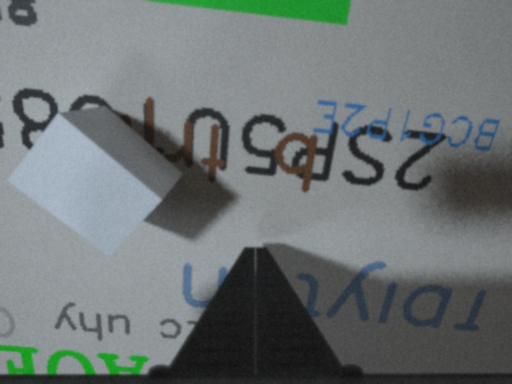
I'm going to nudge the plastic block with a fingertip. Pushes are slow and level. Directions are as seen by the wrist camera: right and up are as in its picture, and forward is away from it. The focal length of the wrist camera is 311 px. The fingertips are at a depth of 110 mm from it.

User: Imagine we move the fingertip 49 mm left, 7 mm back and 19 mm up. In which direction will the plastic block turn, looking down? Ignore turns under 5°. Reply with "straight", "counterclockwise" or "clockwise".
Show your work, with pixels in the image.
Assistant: The push goes from (255, 253) to (109, 200).
In the image, it goes mostly left.
The center of mass is at (107, 176). Projected to the push's height, it's at (113, 172).
The push's line passes below the center of mass.
Pushing left, below the center of mass, turns it clockwise.
Answer: clockwise
